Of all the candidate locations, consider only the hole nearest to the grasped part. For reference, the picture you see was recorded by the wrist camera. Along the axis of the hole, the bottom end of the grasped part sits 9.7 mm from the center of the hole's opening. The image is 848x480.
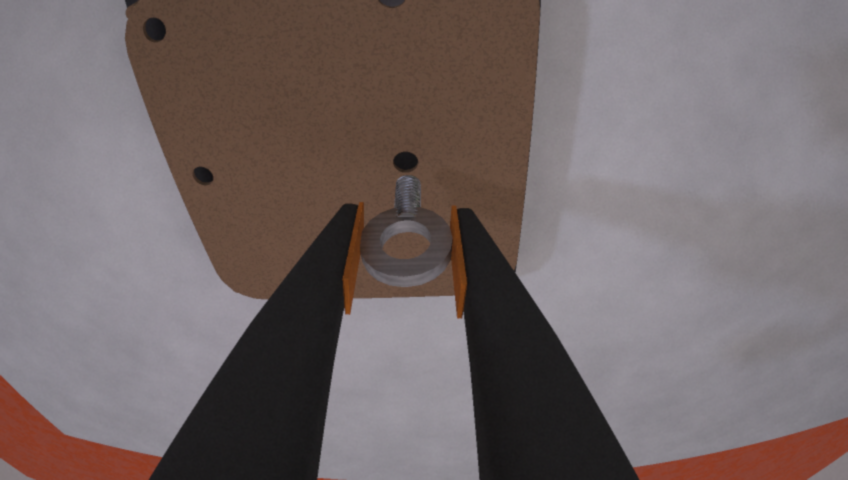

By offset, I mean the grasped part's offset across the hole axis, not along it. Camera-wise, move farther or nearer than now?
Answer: Nearer

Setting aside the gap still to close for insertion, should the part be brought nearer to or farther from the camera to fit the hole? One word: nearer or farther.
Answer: nearer

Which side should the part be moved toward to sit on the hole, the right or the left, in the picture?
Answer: left

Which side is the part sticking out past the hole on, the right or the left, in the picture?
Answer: right
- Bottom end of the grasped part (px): (408, 183)
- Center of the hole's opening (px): (405, 162)
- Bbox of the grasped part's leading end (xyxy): [396, 174, 420, 192]
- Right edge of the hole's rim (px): (418, 162)
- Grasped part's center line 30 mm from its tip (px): (405, 259)
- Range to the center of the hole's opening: 15.4 cm
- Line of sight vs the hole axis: 34°
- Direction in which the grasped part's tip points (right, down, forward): [0.01, -0.75, 0.66]
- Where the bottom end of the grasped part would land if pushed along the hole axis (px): (409, 166)
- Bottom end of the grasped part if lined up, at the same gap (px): (404, 179)
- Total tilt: 6°
